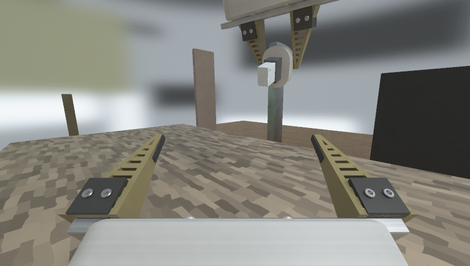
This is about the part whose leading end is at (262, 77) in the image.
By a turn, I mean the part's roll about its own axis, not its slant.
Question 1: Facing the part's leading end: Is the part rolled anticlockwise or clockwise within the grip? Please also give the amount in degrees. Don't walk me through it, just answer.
Clockwise, 8 degrees
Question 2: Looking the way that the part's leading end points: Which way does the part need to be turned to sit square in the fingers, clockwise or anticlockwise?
Clockwise
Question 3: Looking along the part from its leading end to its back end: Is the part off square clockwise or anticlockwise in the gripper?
Clockwise
